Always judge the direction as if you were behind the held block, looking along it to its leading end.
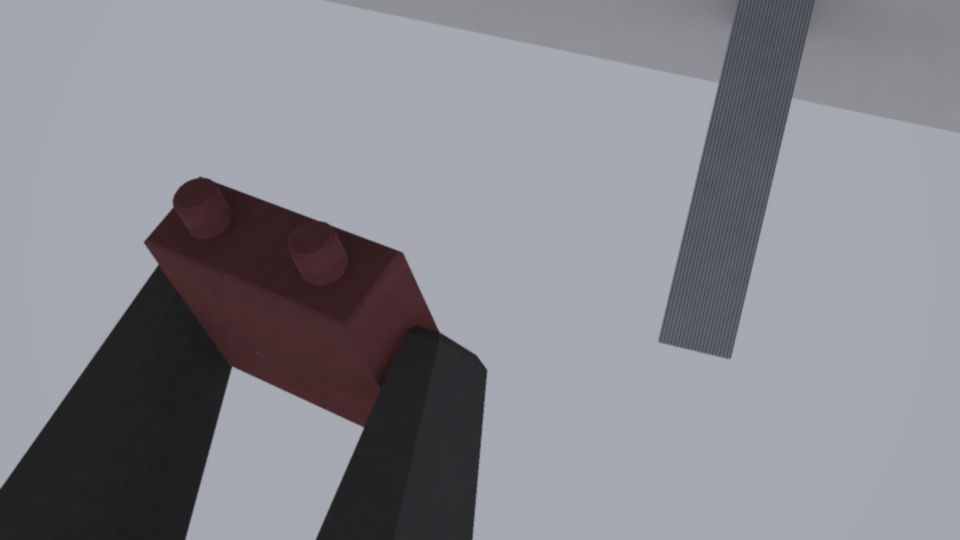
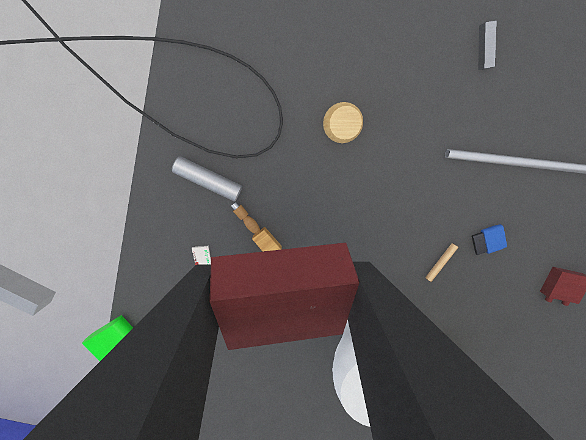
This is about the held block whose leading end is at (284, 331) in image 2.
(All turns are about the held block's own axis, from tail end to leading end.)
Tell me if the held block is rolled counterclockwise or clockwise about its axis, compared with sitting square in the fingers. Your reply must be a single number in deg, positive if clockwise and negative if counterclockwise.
-6
